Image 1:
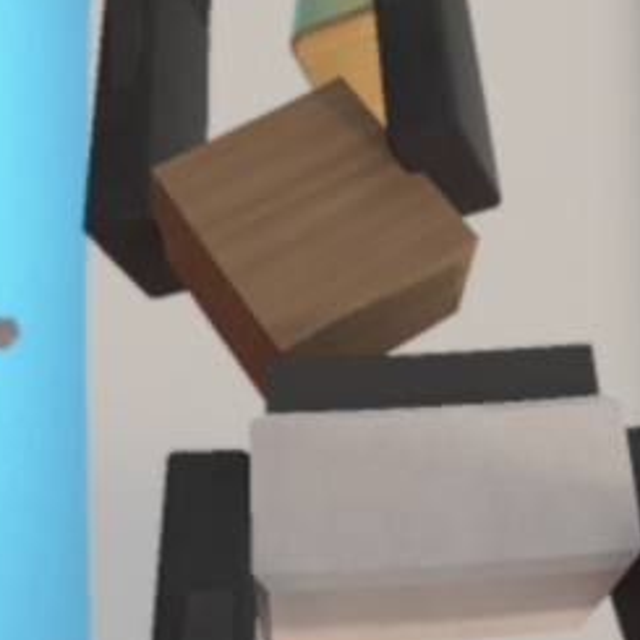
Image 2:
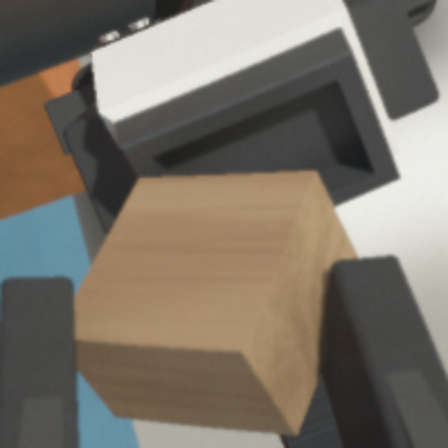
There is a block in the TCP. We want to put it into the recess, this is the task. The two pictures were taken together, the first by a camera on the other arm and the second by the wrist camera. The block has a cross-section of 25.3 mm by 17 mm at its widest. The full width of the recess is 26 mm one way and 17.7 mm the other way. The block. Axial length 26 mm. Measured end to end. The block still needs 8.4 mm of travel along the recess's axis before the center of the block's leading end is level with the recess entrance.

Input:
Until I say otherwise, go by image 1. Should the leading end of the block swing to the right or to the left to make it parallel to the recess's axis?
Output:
Left
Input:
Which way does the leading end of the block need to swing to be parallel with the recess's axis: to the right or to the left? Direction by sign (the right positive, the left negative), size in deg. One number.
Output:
-31
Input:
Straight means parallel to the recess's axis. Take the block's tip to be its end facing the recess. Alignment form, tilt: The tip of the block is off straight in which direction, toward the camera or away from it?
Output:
The tip is off straight by 4° away from the camera.
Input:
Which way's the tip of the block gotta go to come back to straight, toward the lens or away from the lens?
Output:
Toward
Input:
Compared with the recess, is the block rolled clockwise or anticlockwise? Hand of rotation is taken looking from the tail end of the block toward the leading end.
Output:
Anticlockwise
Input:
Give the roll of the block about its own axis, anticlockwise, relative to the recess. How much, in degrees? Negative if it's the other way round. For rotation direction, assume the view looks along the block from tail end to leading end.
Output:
+3
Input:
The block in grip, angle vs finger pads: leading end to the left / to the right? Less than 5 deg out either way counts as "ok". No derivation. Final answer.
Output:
Right
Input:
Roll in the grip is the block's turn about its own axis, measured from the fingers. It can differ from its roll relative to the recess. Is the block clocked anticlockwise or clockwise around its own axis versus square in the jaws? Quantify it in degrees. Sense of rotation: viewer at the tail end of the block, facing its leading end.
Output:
Anticlockwise, 29 deg
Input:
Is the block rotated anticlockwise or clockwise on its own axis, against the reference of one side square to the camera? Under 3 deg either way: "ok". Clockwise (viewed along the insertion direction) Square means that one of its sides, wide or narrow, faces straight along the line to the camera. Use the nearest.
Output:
Anticlockwise
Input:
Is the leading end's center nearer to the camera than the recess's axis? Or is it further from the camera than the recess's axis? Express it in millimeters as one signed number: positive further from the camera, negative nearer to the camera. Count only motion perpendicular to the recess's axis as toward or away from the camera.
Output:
-0.6
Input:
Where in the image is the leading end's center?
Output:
[376, 331]
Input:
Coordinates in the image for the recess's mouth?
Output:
[420, 399]
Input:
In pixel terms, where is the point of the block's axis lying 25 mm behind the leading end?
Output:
[254, 171]
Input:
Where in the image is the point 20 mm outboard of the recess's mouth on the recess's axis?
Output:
[406, 240]
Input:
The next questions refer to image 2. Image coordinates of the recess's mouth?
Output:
[266, 166]
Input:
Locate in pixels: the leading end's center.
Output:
[249, 219]
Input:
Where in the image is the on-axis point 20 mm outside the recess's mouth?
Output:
[298, 266]
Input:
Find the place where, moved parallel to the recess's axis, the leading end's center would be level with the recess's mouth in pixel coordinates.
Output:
[238, 179]
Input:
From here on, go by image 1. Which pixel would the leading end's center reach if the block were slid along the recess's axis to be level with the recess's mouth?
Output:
[381, 400]
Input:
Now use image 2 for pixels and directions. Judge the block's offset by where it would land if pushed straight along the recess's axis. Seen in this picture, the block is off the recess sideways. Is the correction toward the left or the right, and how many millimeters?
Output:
Toward the right, 4.1 mm
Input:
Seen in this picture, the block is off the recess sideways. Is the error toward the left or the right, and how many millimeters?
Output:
Toward the left, 4.1 mm
